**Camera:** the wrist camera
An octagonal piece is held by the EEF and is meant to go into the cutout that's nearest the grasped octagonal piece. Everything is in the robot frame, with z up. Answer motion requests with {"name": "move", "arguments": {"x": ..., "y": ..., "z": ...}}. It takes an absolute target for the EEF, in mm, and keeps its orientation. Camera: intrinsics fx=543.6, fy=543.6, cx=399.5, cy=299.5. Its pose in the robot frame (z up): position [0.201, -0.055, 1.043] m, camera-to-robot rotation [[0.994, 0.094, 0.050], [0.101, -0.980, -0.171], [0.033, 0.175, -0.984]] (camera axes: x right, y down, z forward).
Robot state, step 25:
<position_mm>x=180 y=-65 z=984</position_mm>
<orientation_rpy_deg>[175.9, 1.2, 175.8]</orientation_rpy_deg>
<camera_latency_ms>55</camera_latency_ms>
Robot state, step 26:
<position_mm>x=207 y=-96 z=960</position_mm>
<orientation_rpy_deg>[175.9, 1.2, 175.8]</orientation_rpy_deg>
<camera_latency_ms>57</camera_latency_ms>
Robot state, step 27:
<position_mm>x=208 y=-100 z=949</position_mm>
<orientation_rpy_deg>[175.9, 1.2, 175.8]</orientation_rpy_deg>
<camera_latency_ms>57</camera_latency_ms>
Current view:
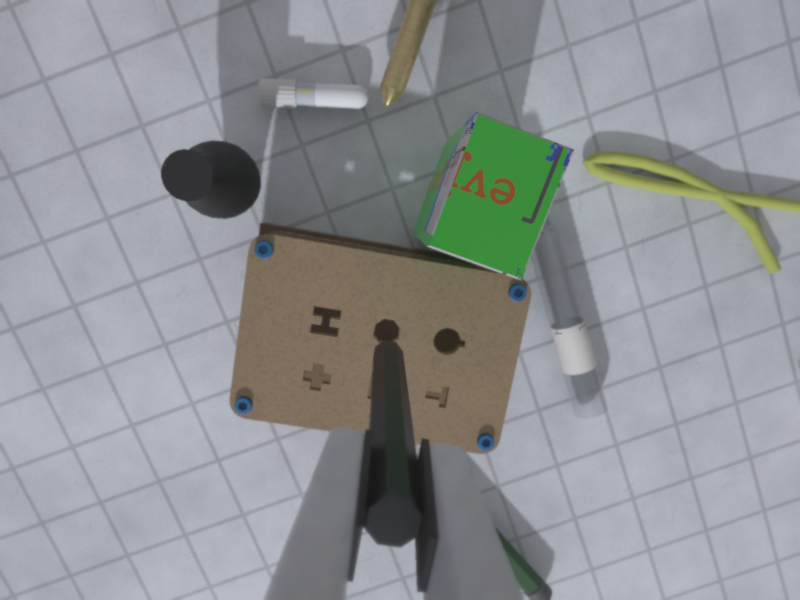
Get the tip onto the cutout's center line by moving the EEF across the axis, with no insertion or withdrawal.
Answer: {"name": "move", "arguments": {"x": 208, "y": -100, "z": 949}}
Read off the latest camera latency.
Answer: 57 ms
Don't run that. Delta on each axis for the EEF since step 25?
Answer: x=28 y=-35 z=-35
